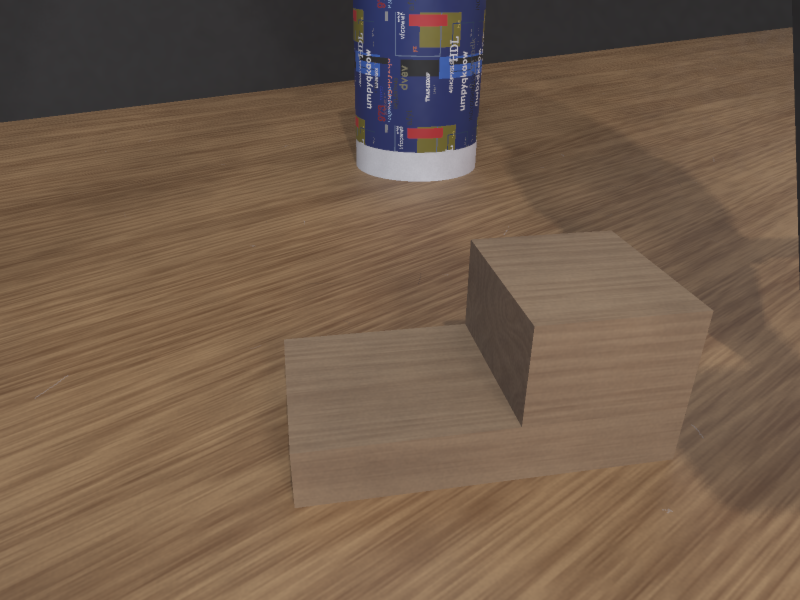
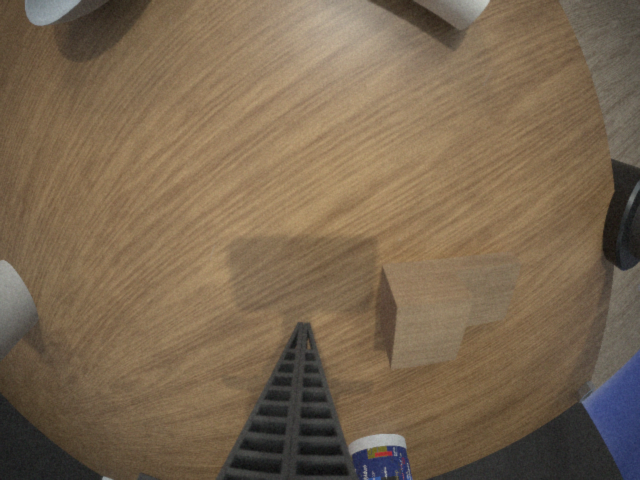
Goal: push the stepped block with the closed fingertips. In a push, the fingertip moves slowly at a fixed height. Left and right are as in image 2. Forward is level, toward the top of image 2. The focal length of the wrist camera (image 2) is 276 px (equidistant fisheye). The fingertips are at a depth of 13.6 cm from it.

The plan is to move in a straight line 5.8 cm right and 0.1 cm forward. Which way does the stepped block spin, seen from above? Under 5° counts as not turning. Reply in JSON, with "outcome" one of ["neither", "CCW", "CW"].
{"outcome": "neither"}

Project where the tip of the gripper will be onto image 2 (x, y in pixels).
[414, 321]

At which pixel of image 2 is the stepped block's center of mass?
[440, 305]

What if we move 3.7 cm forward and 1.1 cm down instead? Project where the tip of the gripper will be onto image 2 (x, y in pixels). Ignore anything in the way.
[303, 251]

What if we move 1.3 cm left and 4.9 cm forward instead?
[270, 237]

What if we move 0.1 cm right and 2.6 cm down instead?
[308, 296]

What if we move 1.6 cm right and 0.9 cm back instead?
[335, 338]
